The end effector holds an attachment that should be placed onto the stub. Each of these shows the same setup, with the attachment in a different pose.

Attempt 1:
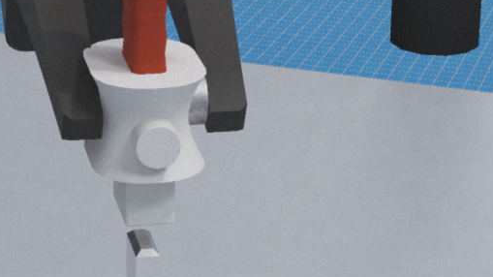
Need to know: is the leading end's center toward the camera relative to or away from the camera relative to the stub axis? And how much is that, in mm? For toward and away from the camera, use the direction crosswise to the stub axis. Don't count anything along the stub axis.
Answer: 0 mm

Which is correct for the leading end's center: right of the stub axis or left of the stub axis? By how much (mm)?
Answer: 0 mm
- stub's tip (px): (143, 238)

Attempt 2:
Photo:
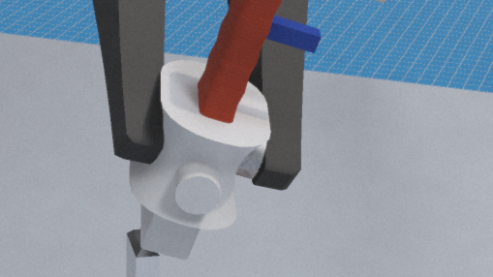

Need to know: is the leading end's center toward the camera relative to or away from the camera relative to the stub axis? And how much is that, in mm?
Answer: 2 mm toward

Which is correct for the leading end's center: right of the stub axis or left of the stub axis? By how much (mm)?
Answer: 4 mm right
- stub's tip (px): (143, 238)

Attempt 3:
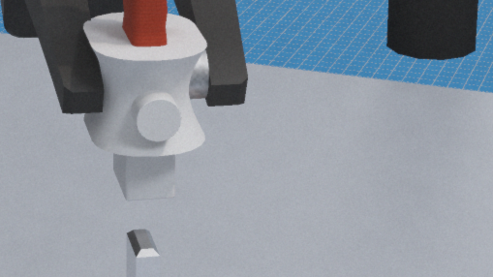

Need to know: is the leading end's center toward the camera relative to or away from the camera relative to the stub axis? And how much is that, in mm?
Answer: 0 mm

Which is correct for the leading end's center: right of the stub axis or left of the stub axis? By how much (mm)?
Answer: 0 mm
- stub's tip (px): (143, 238)

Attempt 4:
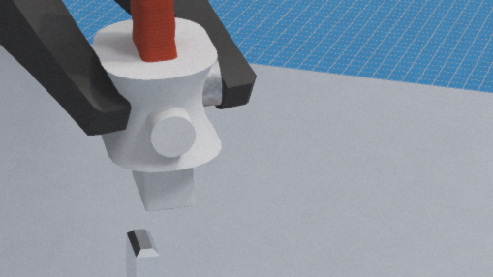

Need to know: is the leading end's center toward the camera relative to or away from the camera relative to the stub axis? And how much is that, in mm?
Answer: 0 mm

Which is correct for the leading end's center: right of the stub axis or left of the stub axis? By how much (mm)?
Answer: 4 mm right
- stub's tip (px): (143, 238)
